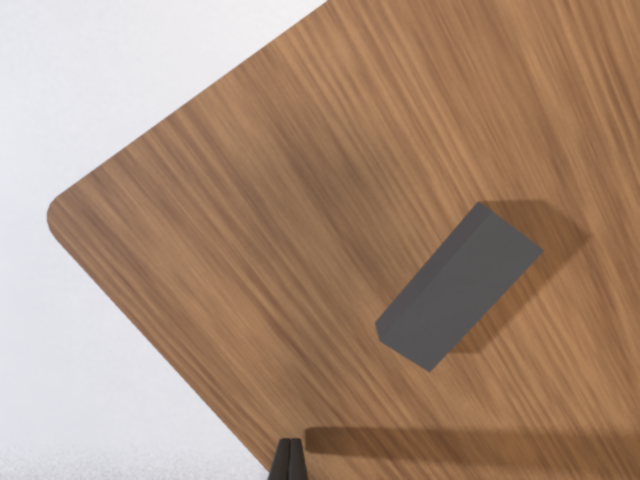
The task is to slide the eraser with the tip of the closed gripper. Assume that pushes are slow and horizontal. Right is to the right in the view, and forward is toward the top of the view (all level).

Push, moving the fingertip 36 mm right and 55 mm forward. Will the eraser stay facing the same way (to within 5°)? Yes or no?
No
